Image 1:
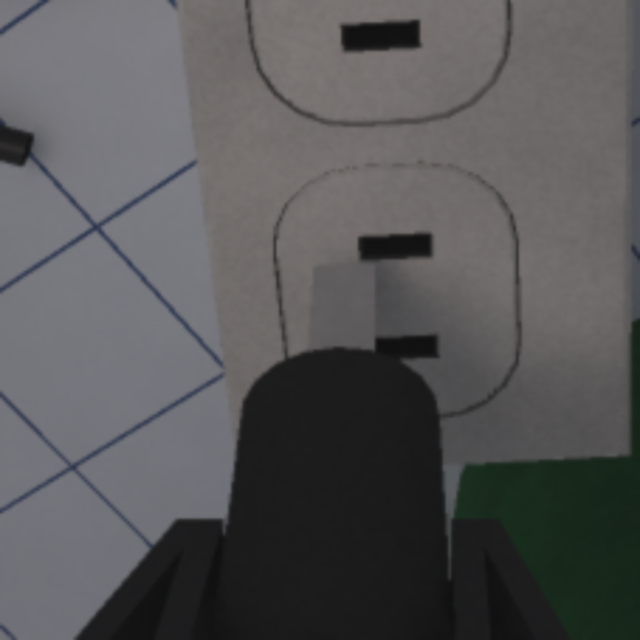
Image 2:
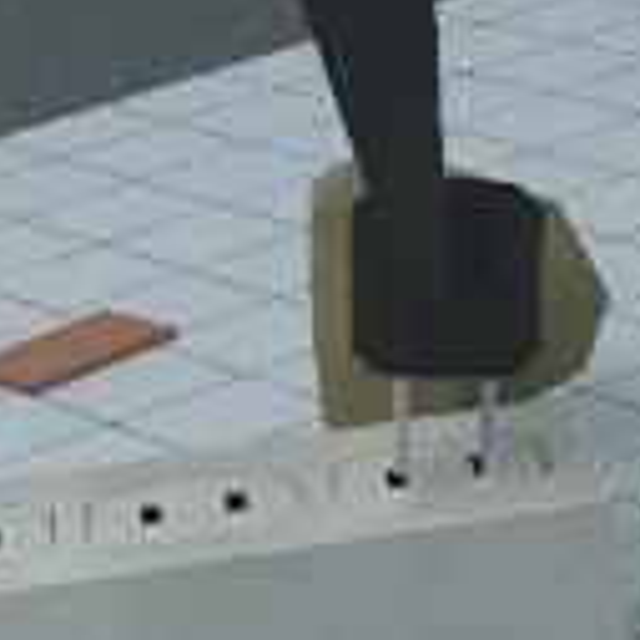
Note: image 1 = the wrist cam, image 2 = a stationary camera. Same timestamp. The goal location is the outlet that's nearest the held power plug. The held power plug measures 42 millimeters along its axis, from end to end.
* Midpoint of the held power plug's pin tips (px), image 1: (346, 315)
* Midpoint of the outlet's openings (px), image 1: (399, 298)
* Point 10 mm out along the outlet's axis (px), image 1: (398, 358)
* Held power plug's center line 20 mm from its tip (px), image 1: (341, 474)
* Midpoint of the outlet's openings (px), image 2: (439, 471)
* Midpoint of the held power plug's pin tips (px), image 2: (443, 469)
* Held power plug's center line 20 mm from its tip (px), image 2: (445, 338)
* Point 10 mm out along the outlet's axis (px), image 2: (431, 407)
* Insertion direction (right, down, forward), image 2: [0.10, 0.91, 0.40]
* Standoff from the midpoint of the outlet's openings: 2.2 mm
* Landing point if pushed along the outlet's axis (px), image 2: (445, 484)
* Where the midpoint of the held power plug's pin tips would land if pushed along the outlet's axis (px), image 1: (347, 302)
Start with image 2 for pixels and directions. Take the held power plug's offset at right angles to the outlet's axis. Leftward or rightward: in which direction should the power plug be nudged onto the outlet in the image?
Leftward
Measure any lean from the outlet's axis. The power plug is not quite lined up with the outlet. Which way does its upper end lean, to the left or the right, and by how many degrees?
To the right, 7°
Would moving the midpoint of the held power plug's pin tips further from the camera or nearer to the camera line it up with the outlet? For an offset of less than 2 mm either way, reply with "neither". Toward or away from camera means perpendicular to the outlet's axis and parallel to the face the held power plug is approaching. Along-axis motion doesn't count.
Further
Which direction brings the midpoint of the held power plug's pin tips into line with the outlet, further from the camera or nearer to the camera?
Further
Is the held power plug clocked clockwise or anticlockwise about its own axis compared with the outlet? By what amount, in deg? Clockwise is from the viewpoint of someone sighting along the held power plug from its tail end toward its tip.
3° clockwise
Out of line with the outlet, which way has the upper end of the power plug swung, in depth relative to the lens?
Away from the lens
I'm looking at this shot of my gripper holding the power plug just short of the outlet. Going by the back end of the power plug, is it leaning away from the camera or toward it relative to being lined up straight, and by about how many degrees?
Away from the camera, 2°
